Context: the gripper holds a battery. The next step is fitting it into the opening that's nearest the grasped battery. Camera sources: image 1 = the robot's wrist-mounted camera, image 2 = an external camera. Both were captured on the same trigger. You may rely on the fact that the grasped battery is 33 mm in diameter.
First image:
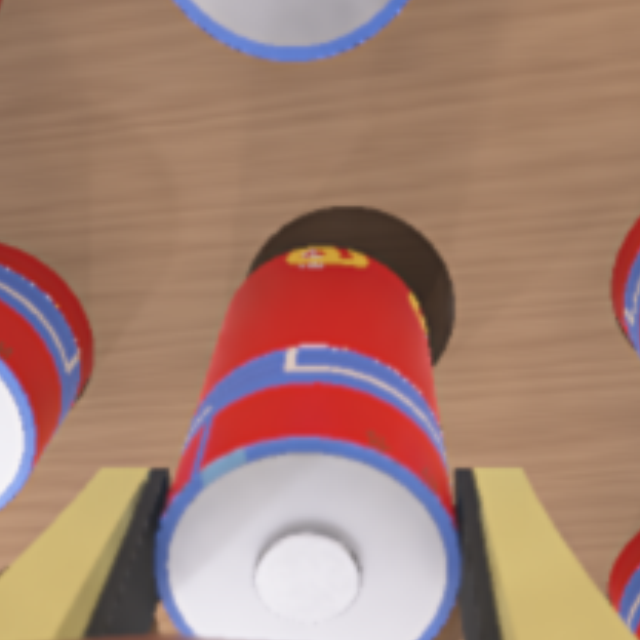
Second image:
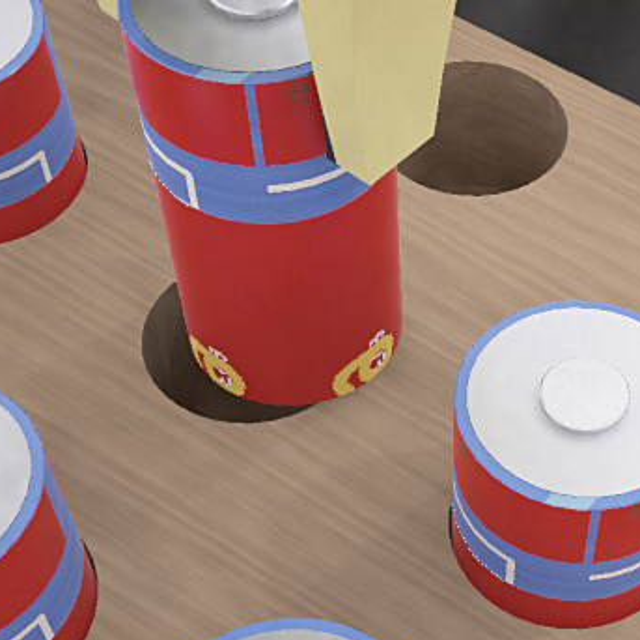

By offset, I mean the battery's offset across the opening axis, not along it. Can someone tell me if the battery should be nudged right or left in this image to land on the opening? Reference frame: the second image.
It should be nudged left.
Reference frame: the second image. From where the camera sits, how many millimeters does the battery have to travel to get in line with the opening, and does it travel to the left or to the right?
7 mm, to the left
